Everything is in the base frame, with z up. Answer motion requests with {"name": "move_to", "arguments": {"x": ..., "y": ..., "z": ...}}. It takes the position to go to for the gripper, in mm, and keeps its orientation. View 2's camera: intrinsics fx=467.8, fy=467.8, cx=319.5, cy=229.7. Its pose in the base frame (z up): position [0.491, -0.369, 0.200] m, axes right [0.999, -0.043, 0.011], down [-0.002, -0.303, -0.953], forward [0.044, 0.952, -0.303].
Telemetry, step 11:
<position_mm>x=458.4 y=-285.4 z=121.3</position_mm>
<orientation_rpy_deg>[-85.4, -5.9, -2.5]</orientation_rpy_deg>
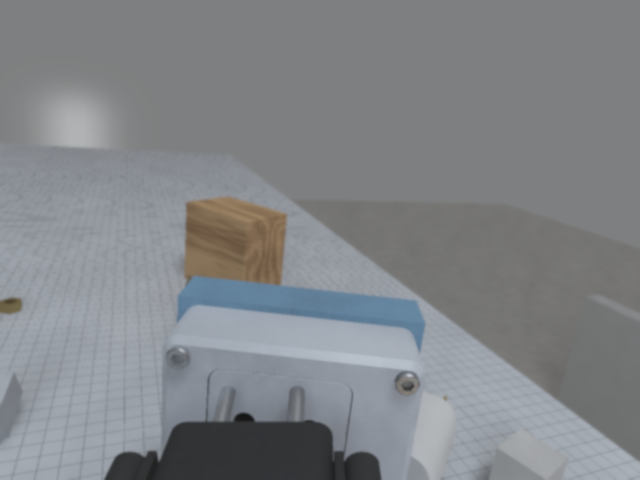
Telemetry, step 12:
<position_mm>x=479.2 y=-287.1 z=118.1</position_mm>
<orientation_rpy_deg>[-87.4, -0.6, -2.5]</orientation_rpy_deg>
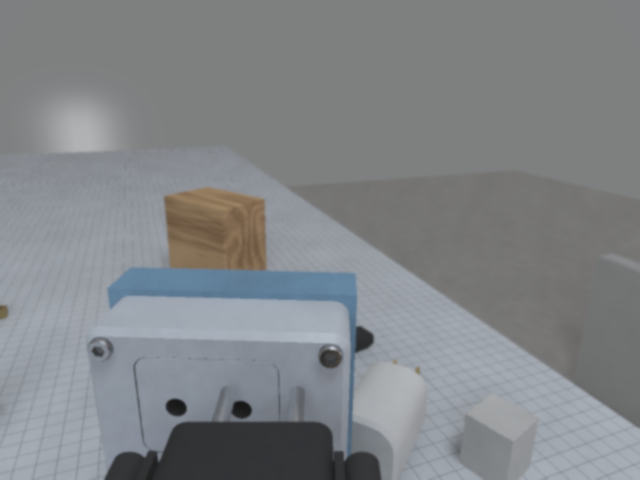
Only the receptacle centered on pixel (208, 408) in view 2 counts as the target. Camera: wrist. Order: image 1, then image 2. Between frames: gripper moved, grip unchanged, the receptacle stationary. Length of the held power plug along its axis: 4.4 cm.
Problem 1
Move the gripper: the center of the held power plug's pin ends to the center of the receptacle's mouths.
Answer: {"name": "move_to", "arguments": {"x": 463.0, "y": -282.4, "z": 108.9}}
